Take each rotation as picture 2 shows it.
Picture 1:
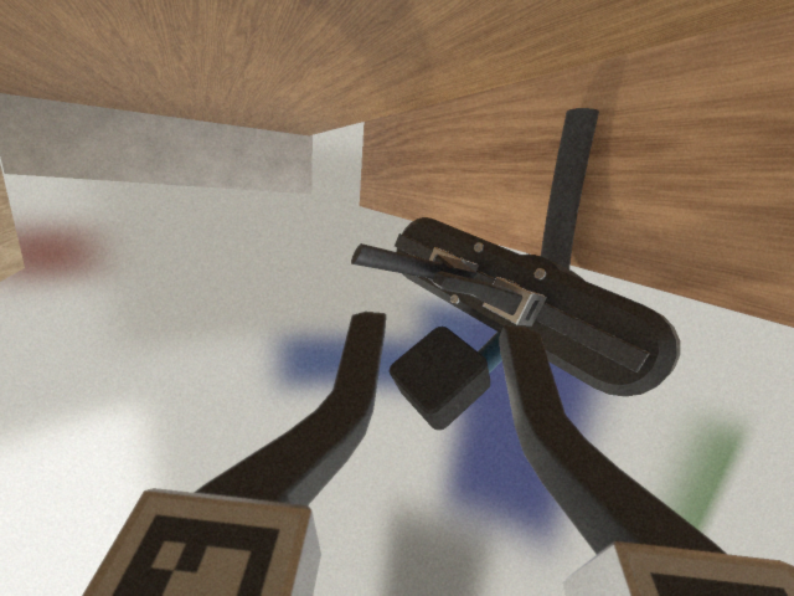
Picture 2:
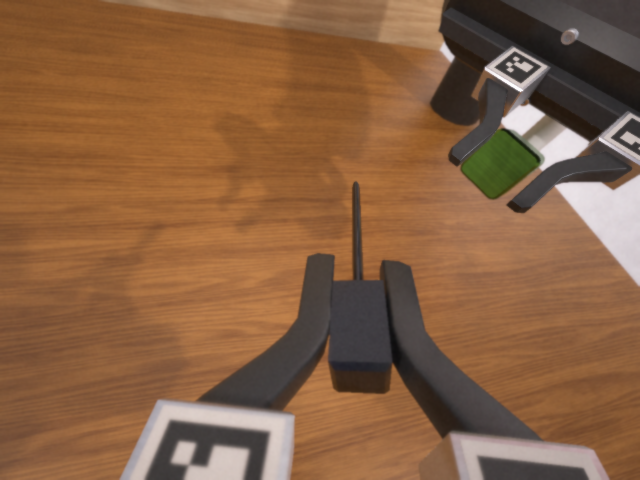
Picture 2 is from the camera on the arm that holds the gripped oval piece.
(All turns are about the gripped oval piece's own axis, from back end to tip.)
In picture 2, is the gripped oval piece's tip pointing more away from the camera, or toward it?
Away

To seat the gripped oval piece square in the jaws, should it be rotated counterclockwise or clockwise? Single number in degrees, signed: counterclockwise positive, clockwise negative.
-10.1

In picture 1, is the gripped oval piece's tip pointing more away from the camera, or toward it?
Toward
